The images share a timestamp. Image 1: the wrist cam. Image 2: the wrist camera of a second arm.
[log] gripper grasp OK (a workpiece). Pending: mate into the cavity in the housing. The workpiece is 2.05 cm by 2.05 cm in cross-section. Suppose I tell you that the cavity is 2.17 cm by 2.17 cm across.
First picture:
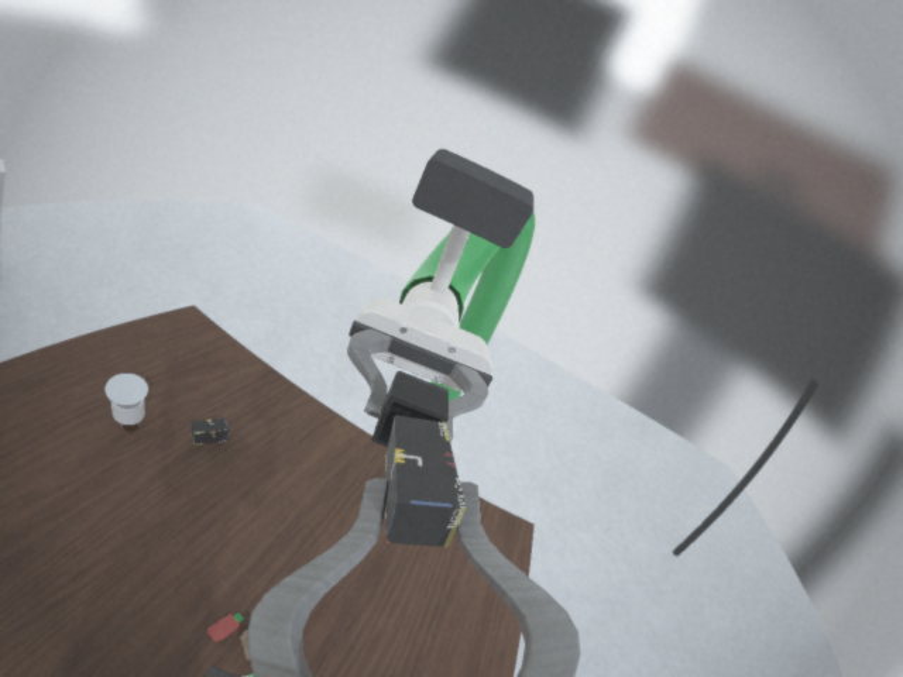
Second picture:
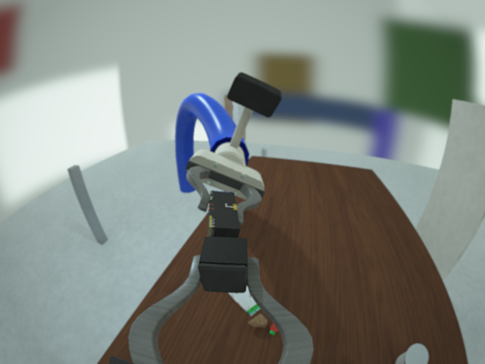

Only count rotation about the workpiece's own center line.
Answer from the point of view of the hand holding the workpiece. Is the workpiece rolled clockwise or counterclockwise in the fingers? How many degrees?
Clockwise, 14°
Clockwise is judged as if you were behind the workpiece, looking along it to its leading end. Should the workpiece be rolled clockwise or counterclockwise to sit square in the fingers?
Counterclockwise
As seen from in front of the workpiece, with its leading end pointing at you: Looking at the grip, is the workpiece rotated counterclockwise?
Yes
